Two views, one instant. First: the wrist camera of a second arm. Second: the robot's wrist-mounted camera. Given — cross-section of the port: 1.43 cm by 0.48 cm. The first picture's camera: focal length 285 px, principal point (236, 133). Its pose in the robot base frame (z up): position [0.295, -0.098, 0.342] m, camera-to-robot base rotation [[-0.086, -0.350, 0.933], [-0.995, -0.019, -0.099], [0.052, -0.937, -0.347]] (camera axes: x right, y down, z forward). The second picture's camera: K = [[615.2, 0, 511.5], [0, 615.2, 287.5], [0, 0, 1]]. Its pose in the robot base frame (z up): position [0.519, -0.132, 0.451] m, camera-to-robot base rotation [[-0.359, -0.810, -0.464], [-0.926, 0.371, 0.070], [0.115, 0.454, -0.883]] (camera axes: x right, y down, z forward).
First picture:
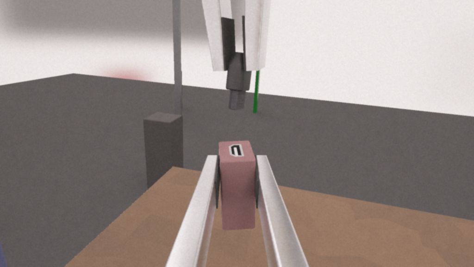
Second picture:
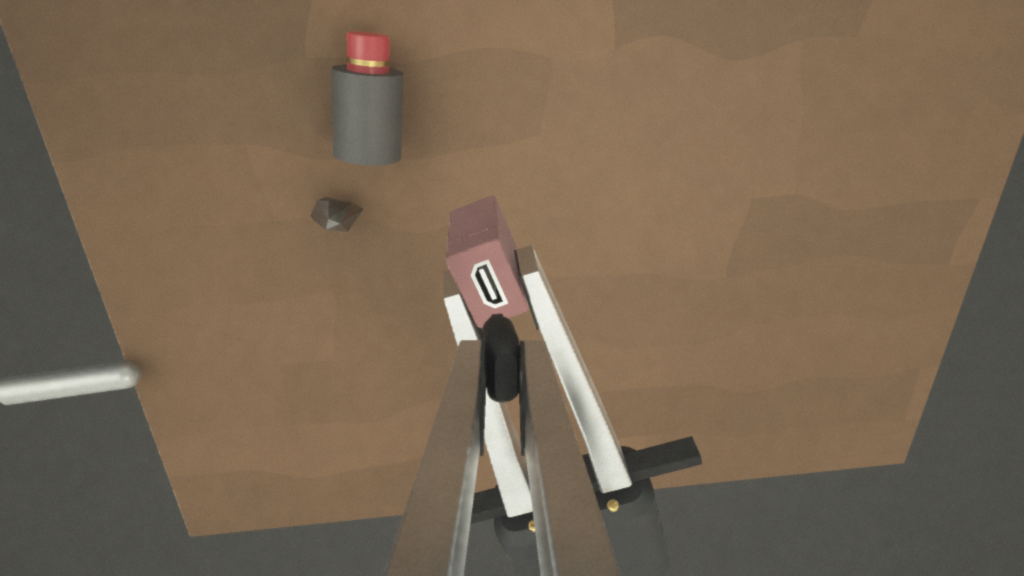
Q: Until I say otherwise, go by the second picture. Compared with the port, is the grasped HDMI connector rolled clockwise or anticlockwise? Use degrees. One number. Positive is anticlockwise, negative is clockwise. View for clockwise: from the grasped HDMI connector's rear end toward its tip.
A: -22.0
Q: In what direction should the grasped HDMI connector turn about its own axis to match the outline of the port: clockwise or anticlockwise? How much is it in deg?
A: 22.0 degrees anticlockwise
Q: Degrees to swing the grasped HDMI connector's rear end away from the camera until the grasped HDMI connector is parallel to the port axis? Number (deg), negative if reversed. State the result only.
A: +10.0
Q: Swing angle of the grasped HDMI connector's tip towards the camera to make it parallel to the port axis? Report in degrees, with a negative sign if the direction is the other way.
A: +10.0
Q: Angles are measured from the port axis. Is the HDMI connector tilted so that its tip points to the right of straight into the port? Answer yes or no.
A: no
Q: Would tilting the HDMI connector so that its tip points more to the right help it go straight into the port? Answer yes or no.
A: yes
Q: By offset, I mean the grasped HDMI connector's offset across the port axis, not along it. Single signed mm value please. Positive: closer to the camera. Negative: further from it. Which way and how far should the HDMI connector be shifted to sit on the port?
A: 4
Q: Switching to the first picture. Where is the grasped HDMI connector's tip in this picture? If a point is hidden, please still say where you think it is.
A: (235, 108)
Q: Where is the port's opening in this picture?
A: (235, 150)
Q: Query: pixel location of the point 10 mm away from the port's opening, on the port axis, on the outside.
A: (235, 132)
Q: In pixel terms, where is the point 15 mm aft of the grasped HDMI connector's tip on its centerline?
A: (239, 77)
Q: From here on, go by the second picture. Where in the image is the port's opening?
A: (487, 285)
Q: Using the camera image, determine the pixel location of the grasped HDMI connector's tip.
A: (494, 337)
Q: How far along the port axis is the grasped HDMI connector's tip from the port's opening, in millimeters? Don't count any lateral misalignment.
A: 24 mm
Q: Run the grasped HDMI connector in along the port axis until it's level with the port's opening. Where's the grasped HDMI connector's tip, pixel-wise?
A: (492, 296)
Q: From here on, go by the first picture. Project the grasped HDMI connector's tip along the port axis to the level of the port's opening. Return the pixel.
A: (236, 153)
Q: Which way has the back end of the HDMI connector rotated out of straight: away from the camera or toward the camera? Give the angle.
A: Away from the camera, 8.4°
